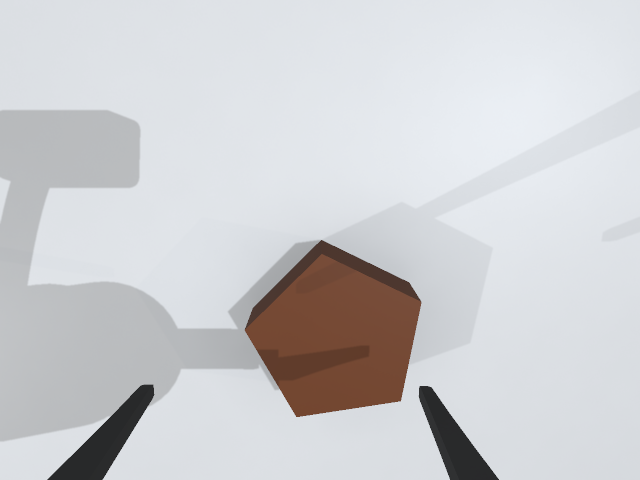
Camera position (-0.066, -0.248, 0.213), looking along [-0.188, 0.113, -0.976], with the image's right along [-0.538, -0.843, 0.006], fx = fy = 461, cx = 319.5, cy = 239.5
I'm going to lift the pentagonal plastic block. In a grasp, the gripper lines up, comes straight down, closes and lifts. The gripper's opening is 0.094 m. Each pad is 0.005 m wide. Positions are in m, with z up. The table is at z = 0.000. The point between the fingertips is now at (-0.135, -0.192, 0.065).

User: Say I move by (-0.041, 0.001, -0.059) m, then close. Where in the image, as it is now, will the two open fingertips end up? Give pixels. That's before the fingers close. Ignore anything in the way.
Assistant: (242, 389) and (432, 390)

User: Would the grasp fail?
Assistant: Yes.

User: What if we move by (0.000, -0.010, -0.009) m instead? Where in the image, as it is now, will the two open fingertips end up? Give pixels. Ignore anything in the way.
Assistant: (182, 364) and (436, 365)

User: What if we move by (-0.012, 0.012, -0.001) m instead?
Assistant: (148, 429) and (406, 430)

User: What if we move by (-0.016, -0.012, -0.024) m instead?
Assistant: (221, 374) and (451, 375)

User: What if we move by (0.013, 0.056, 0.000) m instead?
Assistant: (7, 437) and (267, 439)
